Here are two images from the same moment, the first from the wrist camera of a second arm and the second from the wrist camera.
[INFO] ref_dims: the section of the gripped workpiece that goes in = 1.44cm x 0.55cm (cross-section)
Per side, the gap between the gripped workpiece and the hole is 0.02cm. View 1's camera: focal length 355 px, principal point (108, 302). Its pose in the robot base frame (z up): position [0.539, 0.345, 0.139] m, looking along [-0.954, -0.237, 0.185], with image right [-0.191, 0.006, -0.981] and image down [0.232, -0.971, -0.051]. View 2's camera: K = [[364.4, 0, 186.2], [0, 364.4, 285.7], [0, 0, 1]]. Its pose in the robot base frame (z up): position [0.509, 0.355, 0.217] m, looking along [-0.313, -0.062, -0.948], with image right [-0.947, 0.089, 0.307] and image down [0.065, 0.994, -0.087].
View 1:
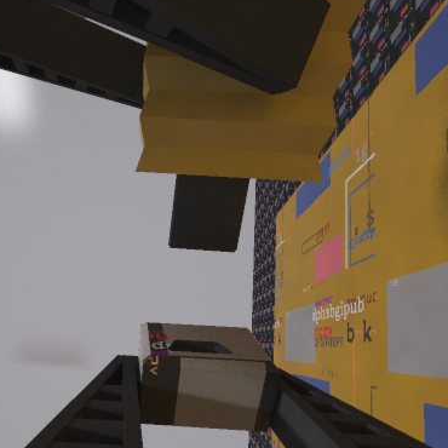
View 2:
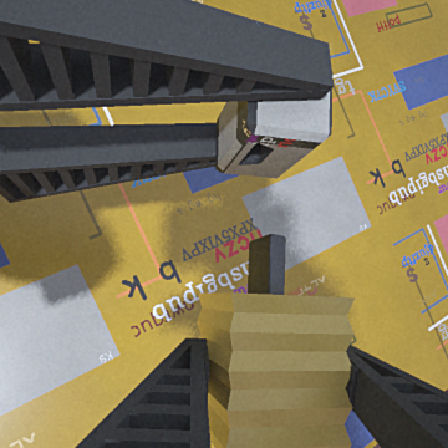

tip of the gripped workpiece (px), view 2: (268, 238)

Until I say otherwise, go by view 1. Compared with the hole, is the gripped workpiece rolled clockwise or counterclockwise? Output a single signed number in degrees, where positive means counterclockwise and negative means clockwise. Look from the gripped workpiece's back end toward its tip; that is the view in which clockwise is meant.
-2
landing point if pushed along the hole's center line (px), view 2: (270, 154)

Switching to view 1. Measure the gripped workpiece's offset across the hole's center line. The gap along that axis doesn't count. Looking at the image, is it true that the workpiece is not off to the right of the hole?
Yes

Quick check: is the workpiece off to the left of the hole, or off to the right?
It's off to the left.
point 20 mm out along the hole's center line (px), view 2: (254, 229)
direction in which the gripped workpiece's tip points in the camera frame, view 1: [-0.05, 0.93, 0.35]
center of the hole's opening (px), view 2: (256, 155)
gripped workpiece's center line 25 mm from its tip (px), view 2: (265, 334)

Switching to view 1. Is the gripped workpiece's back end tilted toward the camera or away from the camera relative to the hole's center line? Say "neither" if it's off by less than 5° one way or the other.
neither

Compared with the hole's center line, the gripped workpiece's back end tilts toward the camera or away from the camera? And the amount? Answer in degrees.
0°

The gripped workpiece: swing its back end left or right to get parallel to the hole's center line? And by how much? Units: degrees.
left, 1°
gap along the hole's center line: 22.4 mm
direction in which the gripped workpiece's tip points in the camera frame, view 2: [0.04, -1.00, 0.03]
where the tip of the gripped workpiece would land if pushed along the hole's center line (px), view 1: (188, 339)

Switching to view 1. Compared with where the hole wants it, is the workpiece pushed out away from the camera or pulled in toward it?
Pushed out

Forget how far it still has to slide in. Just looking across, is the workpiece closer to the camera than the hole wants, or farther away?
farther away
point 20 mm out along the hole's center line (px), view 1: (210, 262)
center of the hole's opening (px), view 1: (198, 346)
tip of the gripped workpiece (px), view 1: (200, 247)
